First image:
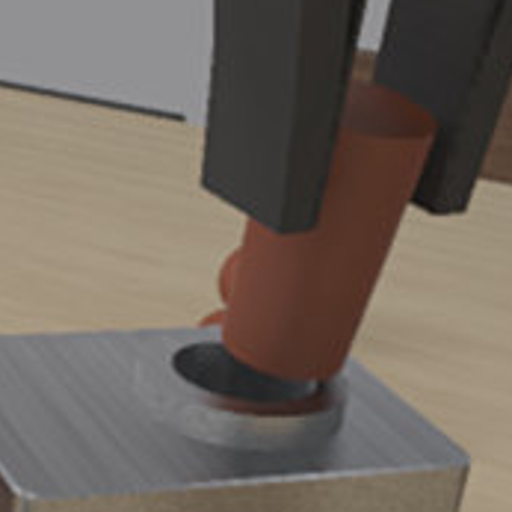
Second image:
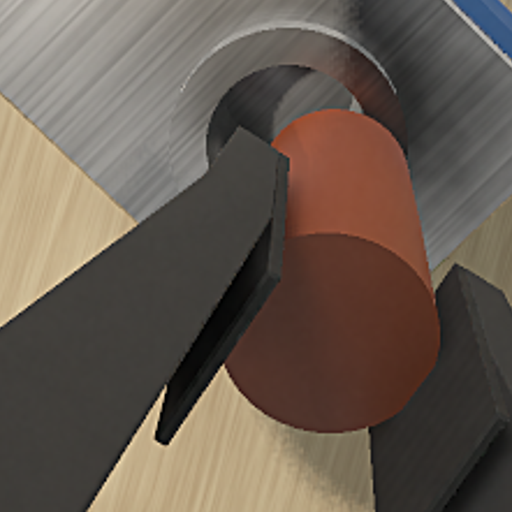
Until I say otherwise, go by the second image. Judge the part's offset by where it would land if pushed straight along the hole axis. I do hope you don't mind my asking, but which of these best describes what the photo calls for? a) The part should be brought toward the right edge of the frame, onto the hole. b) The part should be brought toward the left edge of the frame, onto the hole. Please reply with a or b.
b
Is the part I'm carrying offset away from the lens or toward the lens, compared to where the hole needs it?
It's offset away from the lens.
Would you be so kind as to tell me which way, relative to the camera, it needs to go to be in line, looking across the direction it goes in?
Toward the camera
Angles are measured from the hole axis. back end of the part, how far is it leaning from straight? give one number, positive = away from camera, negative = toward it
+6.8°
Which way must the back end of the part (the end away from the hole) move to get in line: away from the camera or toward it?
Toward it
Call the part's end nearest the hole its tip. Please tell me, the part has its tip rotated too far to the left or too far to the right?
Too far to the right.
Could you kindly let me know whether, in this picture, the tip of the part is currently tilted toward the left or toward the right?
The tip is tilted toward the right.
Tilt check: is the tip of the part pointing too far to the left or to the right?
right
